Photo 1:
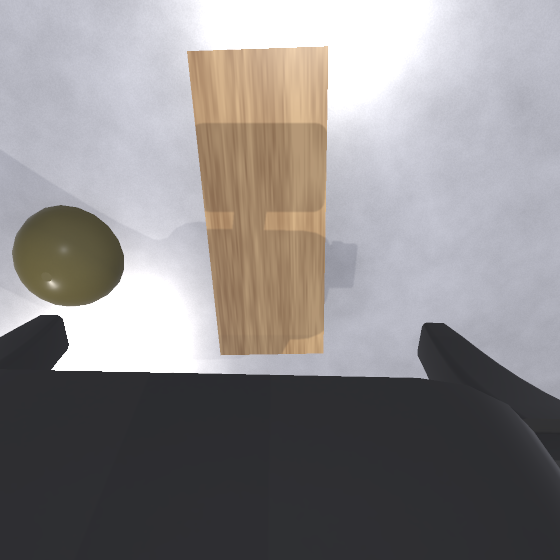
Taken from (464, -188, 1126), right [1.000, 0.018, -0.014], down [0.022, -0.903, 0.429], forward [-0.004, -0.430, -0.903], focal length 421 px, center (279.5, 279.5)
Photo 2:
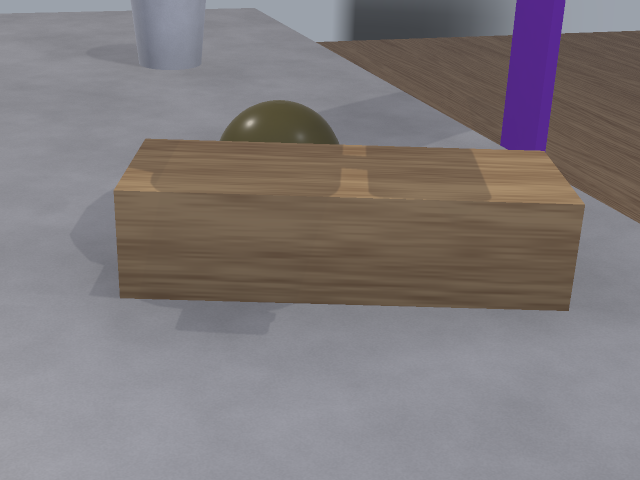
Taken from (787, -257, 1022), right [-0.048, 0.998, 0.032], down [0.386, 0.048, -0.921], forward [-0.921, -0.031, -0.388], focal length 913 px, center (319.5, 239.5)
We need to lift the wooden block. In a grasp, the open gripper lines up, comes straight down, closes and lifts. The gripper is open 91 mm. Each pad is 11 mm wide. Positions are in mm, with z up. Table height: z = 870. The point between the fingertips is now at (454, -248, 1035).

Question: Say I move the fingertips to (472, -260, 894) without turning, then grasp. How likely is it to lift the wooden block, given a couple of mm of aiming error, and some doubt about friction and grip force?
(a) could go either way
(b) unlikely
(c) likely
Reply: b

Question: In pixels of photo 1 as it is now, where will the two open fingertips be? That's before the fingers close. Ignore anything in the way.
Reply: (217, 216) and (376, 219)
